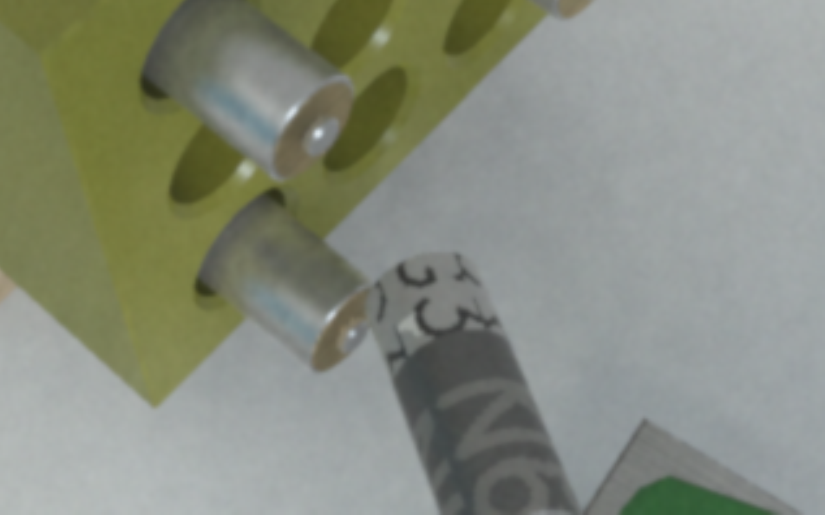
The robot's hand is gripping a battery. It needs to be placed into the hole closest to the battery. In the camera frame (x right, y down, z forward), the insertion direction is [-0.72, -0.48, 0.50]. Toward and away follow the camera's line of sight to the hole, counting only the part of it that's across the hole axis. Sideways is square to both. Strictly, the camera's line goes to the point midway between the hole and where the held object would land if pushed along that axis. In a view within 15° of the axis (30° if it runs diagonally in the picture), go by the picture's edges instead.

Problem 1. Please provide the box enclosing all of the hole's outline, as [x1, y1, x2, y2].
[175, 93, 274, 210]

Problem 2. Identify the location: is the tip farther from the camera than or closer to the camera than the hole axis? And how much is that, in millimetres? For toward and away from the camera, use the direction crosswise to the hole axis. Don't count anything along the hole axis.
4 mm closer

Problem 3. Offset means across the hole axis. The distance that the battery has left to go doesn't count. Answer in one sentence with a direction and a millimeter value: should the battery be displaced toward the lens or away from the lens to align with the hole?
It should be displaced 4 mm away from the lens.

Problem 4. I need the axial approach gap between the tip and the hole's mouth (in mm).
25

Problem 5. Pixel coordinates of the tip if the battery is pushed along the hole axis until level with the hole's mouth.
(220,129)

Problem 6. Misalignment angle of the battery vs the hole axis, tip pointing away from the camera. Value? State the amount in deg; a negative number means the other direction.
22

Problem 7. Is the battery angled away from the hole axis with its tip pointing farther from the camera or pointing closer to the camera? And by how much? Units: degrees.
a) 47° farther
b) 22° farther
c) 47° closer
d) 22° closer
b

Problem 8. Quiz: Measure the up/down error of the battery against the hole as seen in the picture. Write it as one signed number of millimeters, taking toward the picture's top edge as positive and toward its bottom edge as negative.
+1 mm

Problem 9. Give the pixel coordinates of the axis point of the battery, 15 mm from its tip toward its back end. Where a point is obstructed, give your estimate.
(478,432)

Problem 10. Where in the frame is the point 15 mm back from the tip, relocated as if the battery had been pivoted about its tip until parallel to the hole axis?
(558,399)

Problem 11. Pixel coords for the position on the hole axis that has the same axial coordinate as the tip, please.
(425,312)

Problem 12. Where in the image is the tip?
(422,290)

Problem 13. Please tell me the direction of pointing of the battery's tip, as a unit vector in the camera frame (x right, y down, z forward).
[-0.26, -0.57, 0.78]

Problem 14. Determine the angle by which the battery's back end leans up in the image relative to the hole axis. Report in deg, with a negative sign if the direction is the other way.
-24

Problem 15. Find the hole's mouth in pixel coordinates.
(225,152)

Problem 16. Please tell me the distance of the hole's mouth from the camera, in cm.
21.4 cm
